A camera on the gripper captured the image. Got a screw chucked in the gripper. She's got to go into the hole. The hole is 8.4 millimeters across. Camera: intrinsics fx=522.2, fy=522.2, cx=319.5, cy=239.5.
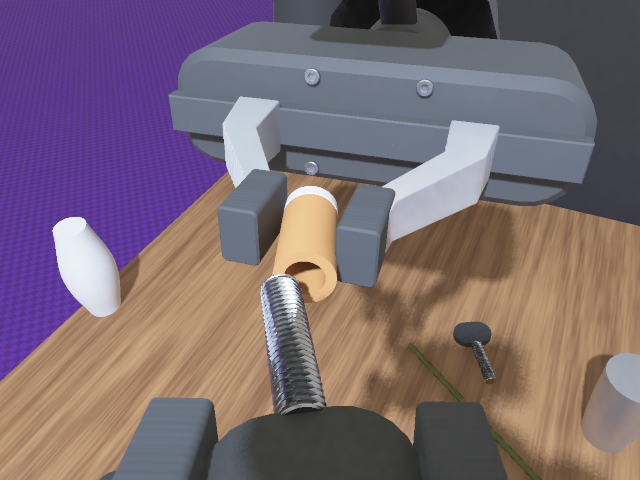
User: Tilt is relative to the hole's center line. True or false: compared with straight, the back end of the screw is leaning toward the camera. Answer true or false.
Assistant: true
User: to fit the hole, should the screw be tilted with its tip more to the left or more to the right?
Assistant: right
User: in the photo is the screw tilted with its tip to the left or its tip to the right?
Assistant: left
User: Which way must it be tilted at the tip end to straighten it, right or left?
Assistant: right
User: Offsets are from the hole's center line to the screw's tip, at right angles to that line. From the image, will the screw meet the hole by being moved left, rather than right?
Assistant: No
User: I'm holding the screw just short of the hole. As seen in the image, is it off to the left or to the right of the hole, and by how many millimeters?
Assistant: To the left, 4.4 mm
